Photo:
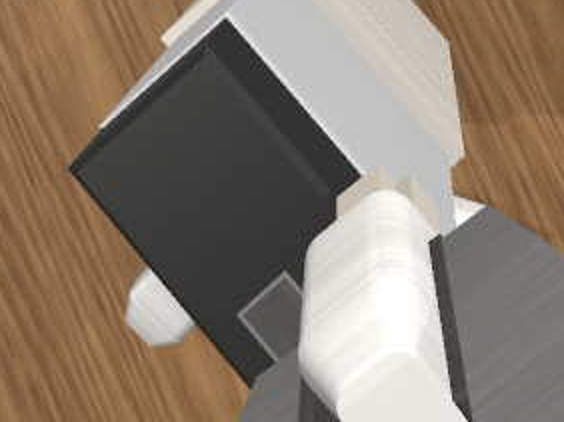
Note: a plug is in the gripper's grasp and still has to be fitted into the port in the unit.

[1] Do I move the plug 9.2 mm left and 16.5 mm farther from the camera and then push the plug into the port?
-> No. Swing the plug's rear end 4° left and 3° closer to the camera, pivoting on its tip. Twist it 3° counterclockwise, as seen from its rear end. Then make that move, and push it straight in.

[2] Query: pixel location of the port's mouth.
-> (296, 334)

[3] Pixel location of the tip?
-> (387, 216)

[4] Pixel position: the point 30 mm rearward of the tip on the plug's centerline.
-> (398, 357)

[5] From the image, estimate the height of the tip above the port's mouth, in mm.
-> 1.4 mm

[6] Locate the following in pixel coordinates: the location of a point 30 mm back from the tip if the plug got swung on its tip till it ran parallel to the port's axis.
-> (381, 339)

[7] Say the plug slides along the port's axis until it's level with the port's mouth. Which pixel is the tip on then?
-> (387, 211)
